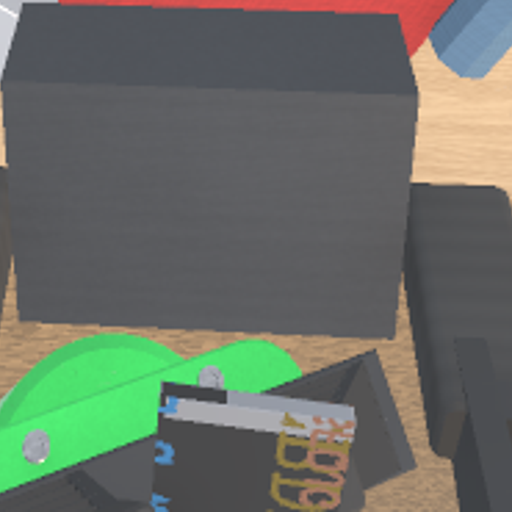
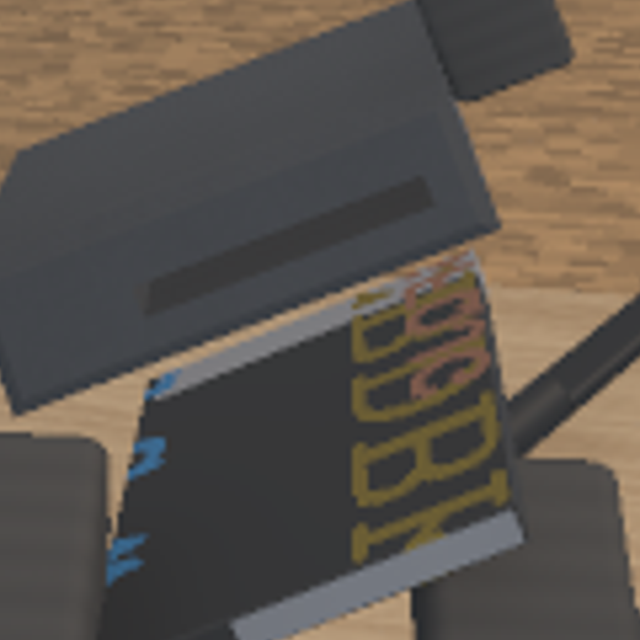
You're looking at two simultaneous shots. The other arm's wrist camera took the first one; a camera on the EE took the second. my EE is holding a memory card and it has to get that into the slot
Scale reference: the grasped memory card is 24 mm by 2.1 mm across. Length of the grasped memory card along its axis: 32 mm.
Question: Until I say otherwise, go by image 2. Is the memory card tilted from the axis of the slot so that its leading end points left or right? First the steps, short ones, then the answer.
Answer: Leading end at (315, 327)
30 mm back along its center line: (305, 587)
If it were straight, that would be at (324, 545)
The difference has a component of 20.0 px left
At about 19.26 px/mm, that's 20.0 / 19.26 = 1.0 mm
Its back end leans asin(1.0 / 30) = 2° that way, so its leading end points right
Answer: Right

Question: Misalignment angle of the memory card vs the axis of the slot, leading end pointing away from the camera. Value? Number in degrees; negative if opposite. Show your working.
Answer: If it were straight, the memory card would be seen about 20° from end-on
It's seen about 24° from end-on
Its back end leans 24 - 20 = 4° farther from the camera, so its leading end points closer to the camera
Answer: -4

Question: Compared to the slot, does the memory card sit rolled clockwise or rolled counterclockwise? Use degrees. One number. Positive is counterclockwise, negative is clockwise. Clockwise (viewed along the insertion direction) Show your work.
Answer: Across its leading end, its midline runs from (154, 393) to (478, 261)
Matched to the slot, that would run from (151, 386) to (480, 268)
So it's rolled about 2° counterclockwise
Answer: 2

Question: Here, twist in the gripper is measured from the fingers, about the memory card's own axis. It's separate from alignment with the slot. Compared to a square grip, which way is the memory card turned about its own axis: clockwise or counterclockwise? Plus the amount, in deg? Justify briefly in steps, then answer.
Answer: Across its leading end, its midline runs from (154, 393) to (478, 261)
Square in the fingers, that would run from (139, 317) to (493, 338)
So it's rolled about 25° counterclockwise
Answer: Counterclockwise, 25°

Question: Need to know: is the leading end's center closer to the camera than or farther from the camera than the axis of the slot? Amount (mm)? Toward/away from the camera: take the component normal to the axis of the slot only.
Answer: Closer, 0.9 mm

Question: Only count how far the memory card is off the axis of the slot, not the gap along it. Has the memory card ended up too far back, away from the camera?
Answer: No
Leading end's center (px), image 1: (256, 401)
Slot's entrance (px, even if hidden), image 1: (240, 284)
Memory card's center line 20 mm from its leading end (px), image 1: (243, 498)
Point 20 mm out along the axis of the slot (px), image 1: (237, 404)
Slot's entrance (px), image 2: (283, 246)
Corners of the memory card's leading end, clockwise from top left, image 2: (148, 379), (471, 247), (484, 275), (160, 407)
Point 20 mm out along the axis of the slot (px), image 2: (283, 346)
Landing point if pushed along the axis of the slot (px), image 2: (311, 235)
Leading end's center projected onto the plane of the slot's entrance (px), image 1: (261, 286)

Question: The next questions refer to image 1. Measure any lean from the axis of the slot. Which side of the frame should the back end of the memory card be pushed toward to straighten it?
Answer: Right

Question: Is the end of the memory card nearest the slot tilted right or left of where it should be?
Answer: right
